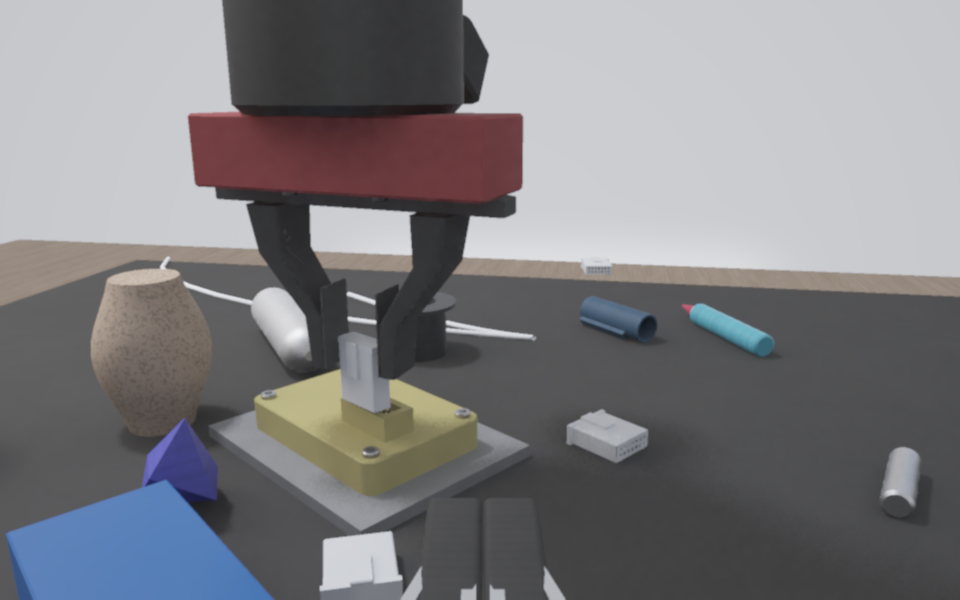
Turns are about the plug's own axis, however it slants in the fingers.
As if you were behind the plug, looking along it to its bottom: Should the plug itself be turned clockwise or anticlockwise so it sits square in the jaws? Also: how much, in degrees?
anticlockwise, 23 degrees
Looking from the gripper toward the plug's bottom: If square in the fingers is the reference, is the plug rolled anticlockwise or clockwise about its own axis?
clockwise
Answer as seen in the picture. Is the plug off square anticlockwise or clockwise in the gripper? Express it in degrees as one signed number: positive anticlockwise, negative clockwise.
-23
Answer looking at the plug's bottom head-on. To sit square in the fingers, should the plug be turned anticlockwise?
no
